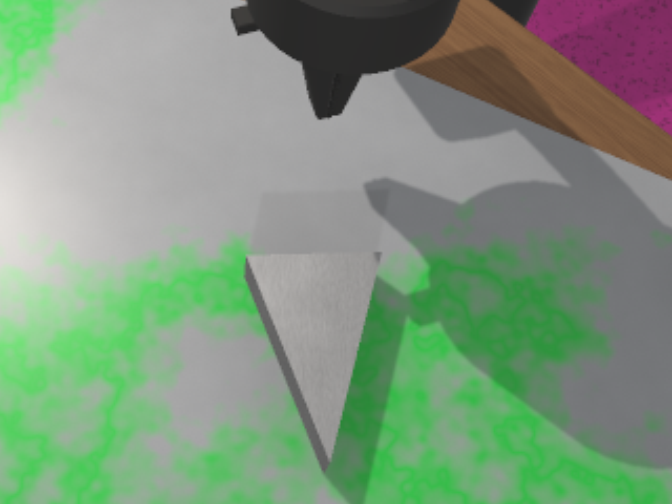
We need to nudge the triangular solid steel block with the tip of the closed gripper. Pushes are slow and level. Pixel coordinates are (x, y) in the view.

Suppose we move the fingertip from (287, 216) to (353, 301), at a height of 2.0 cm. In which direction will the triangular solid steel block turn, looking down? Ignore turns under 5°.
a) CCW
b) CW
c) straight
b
